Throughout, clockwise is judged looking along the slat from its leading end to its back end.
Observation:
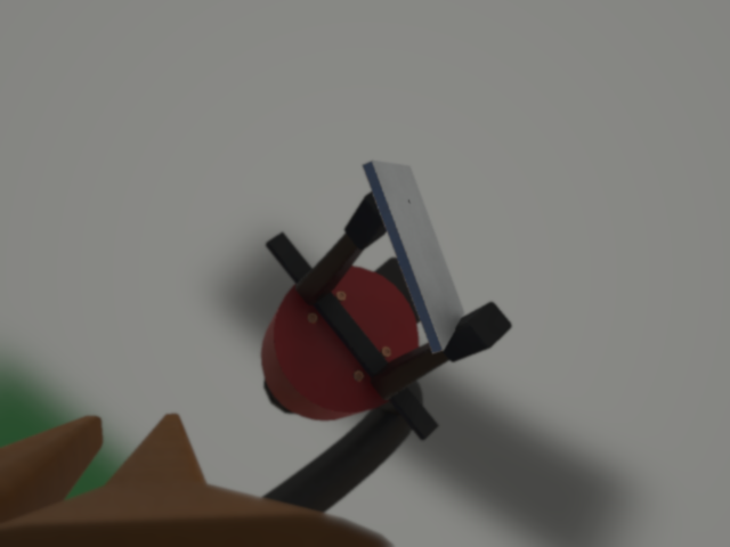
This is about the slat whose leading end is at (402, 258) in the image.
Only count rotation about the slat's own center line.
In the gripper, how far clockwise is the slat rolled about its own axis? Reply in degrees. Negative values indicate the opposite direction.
20
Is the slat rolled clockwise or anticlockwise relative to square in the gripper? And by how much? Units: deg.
Clockwise, 20°
